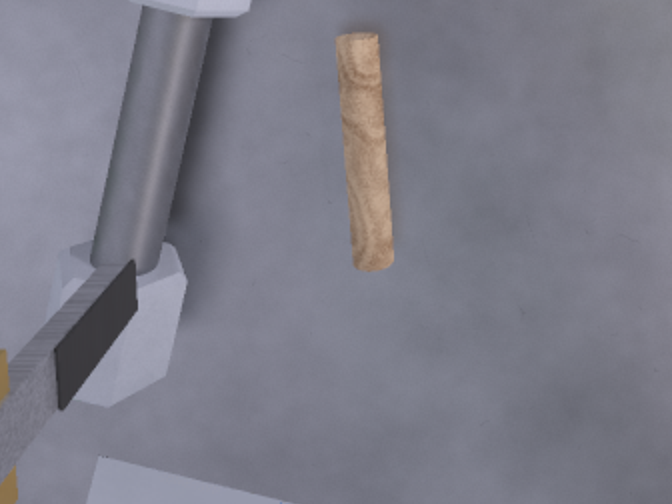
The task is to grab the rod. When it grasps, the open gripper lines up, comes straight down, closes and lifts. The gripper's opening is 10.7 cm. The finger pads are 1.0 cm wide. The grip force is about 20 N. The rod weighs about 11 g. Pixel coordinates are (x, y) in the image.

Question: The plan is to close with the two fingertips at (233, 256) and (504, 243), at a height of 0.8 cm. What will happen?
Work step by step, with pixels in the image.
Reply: Way in: clear.
The fingers overlap it by 0.8 cm from their tips.
Width at the pads: 1.5 cm
Once gripped, the pads press on it head-on.
Weight: about 11 g
Center of mass: (365, 151), 4.2 cm horizontally from the middle of where it's gripped
The pads can hold that.
Answer: It's held firmly, and lifts cleanly.
